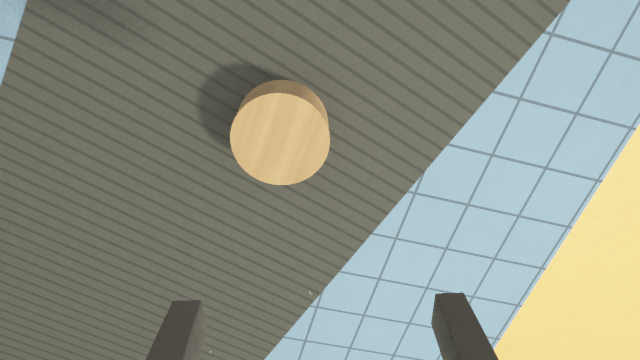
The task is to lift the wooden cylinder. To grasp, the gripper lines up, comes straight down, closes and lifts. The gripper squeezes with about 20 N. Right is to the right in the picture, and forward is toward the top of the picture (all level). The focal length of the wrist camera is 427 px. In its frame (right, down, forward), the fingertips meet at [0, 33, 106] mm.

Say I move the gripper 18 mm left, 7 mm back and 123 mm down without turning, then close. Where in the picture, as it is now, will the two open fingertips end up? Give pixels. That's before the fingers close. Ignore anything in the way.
[223, 144] and [335, 141]

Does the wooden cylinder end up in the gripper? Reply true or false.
true

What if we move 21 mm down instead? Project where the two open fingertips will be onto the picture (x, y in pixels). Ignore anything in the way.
[220, 260] and [414, 255]
